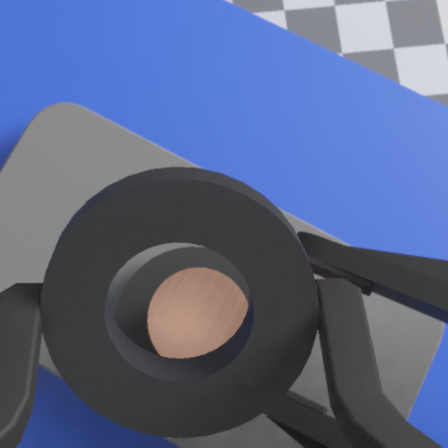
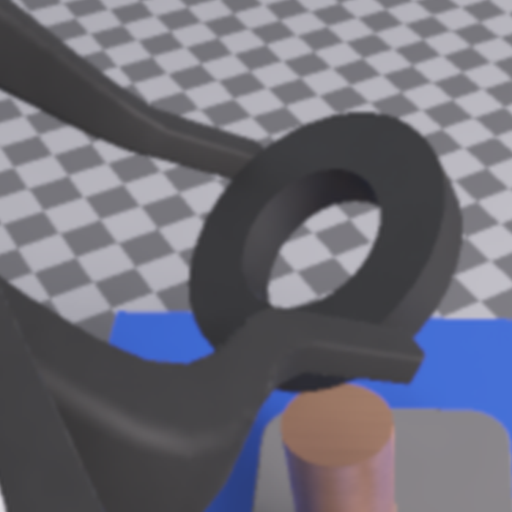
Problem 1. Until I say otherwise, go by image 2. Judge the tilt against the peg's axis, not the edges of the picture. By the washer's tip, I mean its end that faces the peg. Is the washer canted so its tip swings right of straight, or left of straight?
Right

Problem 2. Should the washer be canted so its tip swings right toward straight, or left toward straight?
Left

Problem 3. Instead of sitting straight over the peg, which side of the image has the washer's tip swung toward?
Right

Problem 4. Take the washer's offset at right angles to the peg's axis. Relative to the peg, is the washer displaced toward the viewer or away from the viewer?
Away from the viewer

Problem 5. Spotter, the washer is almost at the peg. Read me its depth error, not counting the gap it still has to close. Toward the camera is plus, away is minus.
-4.4 mm

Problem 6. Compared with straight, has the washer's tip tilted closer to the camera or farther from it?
Farther from the camera.

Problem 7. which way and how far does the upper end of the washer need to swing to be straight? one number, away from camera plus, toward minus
+11°

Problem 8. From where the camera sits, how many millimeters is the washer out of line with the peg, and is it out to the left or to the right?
1.4 mm, to the right
